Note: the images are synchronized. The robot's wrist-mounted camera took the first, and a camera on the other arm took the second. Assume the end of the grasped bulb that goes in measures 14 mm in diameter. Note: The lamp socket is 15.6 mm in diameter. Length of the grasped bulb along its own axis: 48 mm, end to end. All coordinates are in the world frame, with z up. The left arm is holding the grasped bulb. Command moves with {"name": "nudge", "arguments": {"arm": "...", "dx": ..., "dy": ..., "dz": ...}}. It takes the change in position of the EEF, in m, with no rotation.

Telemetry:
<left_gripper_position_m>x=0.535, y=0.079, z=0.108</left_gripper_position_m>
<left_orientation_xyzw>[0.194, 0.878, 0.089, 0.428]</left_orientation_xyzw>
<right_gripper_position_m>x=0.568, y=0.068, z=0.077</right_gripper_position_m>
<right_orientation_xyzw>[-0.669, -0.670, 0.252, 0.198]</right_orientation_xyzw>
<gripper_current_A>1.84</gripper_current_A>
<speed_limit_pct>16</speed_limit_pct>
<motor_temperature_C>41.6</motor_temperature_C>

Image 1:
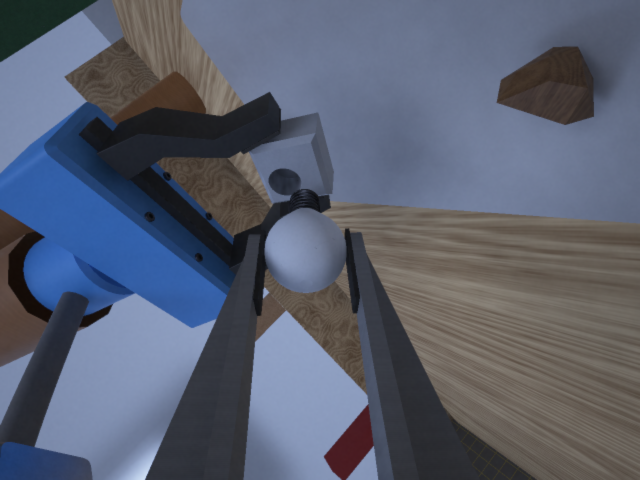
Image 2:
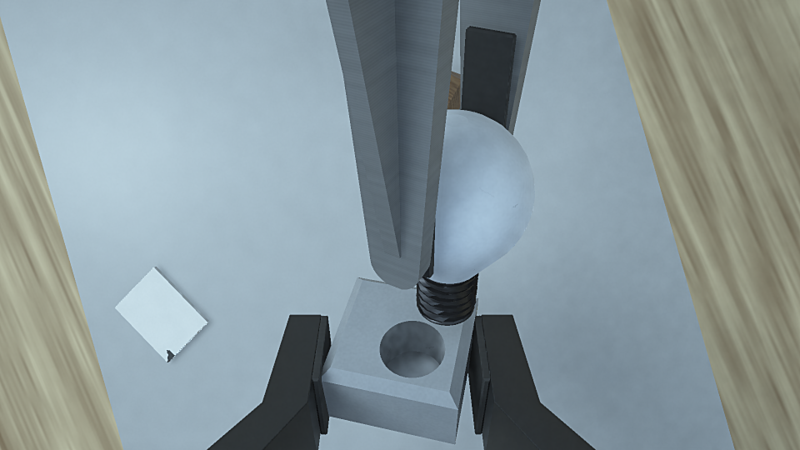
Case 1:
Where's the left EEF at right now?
x=0.535, y=0.079, z=0.108
